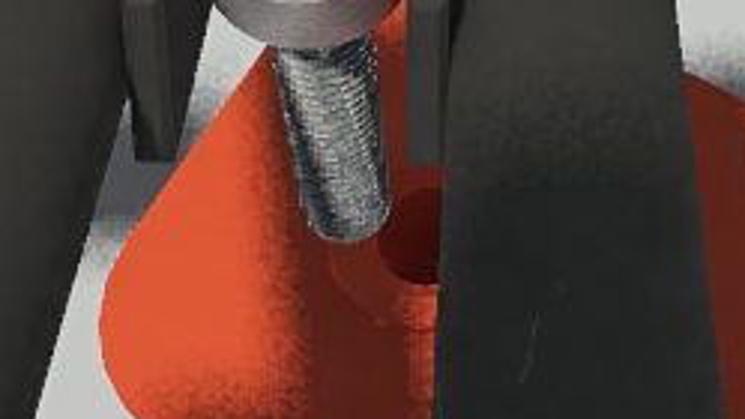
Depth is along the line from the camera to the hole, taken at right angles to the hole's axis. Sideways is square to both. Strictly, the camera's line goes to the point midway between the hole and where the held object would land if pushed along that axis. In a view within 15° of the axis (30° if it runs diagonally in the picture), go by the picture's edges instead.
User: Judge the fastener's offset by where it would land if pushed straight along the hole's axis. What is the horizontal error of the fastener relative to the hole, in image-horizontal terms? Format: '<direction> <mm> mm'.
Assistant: left 4.1 mm
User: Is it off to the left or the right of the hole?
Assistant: left
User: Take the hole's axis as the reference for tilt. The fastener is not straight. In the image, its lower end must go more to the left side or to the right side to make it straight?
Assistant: right
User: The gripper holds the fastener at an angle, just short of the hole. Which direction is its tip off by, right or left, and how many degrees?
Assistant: Left, 7 degrees
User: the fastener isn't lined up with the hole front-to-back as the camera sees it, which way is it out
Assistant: forward, toward the camera
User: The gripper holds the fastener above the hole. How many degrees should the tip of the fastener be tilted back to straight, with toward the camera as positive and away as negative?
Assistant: +4°
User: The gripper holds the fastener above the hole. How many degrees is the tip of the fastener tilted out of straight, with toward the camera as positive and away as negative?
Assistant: -4°
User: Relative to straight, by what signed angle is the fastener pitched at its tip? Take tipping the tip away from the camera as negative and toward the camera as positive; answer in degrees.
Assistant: -4°
